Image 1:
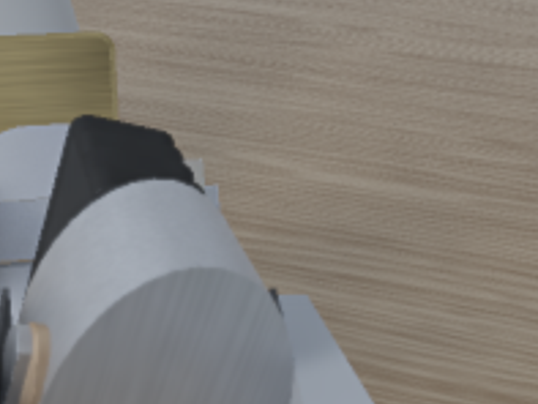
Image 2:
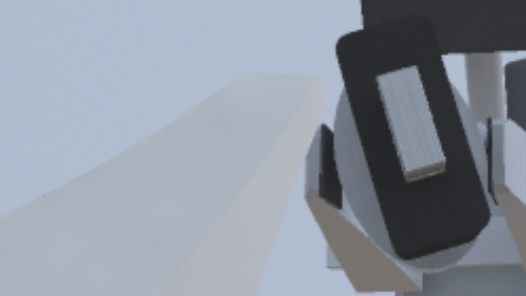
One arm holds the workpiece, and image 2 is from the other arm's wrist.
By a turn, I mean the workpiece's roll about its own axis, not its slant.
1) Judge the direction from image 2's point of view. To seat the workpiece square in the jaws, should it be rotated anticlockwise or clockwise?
Clockwise
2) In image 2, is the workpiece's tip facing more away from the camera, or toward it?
Toward
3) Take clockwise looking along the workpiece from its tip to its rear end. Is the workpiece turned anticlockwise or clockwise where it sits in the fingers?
Anticlockwise
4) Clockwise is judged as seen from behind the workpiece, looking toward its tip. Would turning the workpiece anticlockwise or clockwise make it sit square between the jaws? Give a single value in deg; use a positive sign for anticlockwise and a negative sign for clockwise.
16
